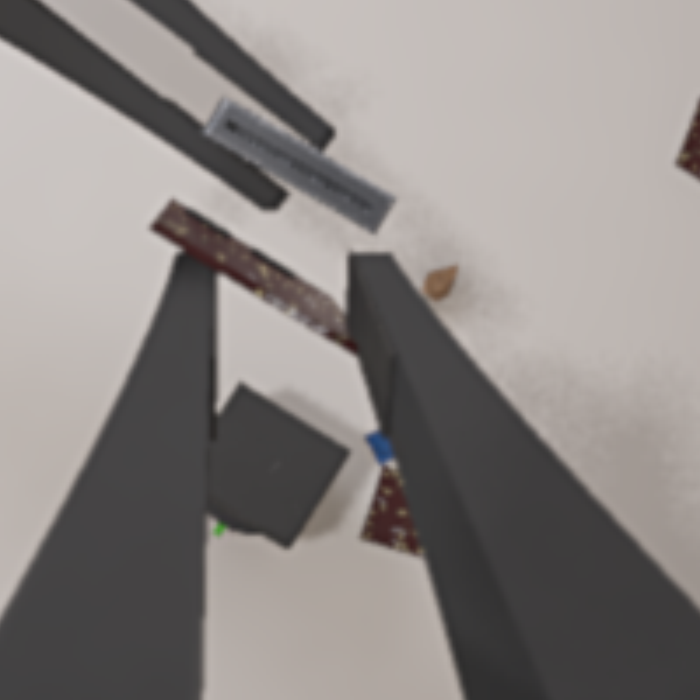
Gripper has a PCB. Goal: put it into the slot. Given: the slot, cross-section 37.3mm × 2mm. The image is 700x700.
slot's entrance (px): (299, 165)
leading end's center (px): (250, 250)
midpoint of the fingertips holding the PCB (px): (282, 284)
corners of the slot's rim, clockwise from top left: (228, 118), (374, 204), (369, 212), (223, 126)
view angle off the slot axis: 2°
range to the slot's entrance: 20.8 cm
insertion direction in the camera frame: [0.13, -0.03, 0.99]

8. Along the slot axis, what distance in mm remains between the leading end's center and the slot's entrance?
Can't tell exactly from nearly end-on: roughly 19 to 41 mm. A side view would help.
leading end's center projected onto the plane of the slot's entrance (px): (260, 238)

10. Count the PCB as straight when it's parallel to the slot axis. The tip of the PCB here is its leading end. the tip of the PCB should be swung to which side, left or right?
right

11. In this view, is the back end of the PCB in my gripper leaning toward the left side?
No

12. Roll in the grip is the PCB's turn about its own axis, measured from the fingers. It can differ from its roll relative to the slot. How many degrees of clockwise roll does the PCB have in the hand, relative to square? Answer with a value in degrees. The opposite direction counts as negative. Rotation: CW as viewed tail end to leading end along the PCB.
+32

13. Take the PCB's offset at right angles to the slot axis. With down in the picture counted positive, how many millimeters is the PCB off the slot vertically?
16.2 mm

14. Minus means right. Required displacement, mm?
-8.4 mm

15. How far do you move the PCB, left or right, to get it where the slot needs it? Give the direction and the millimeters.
8.4 mm right

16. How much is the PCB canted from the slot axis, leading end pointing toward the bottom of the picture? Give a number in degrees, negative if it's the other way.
0
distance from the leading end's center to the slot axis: 18.2 mm
